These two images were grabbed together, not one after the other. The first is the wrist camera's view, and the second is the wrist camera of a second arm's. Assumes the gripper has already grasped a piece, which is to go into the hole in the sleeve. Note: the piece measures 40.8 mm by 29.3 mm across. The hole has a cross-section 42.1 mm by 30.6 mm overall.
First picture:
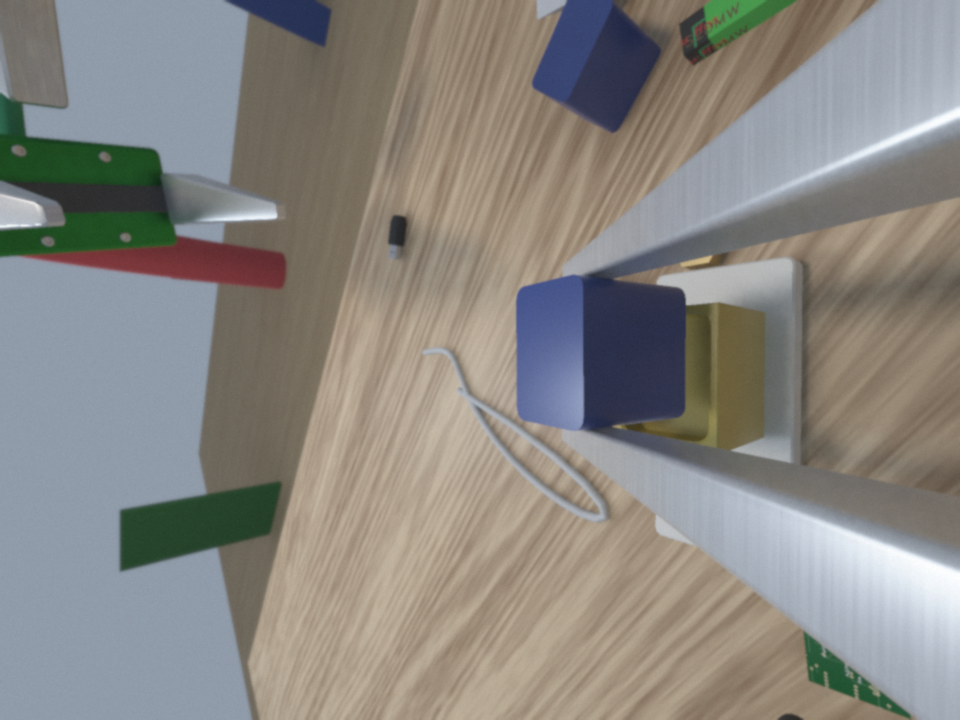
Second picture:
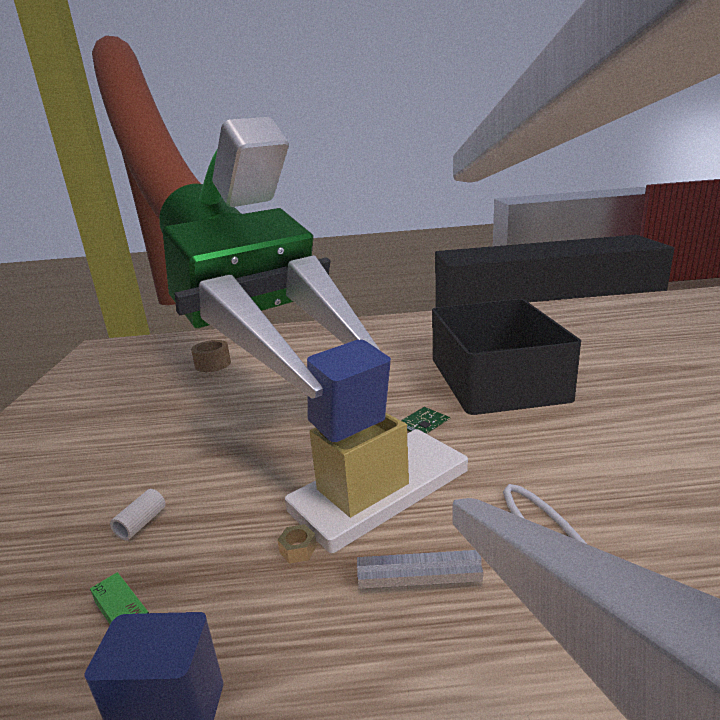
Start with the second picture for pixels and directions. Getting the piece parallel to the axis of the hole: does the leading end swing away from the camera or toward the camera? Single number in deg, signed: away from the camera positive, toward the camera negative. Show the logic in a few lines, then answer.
If it were straight, the piece would be seen about 60° from end-on
It's seen about 52° from end-on
Its back end leans 60 - 52 = 8° toward the camera, so its leading end points away from the camera
=> -8
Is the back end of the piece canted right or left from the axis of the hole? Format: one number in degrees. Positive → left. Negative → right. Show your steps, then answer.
Leading end at (346, 417)
30 mm back along its center line: (348, 376)
If it were straight, that would be at (342, 372)
The difference has a component of 5.7 px right
At about 1.73 px/mm, that's 5.7 / 1.73 = 3.3 mm
Its back end leans asin(3.3 / 30) = 6° that way, so its leading end points left
=> -6
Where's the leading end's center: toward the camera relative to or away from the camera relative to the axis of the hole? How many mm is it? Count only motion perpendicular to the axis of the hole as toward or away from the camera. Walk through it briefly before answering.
The second picture: leading end at (346, 417), hole at (357, 426)
The first picture: leading end at (645, 353), hole at (661, 377)
Let g be the gap along the axis, d the offset away from the second picture's camera, and s the offset to the right in the second picture
s ≈ -6.5 mm
In the second picture it looks 5.9 mm out along the axis: 0.85 g + 0.52 d + 0.01 s = 5.9
In the first picture it looks 4.4 mm out along the axis: 0.44 g - 0.69 d + 0.57 s = 4.4
Solving: g = 10.2 mm, d = -5.2 mm
=> toward, 5.2 mm
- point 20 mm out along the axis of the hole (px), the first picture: (631, 378)
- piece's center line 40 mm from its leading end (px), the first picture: (551, 353)
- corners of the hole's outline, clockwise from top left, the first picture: (622, 319), (708, 312), (707, 444), (621, 431)
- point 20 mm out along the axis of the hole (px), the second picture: (355, 398)
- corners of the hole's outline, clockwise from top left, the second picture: (316, 429), (368, 406), (399, 423), (345, 450)
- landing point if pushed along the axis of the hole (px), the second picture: (347, 432)
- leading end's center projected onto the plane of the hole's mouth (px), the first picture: (660, 353)
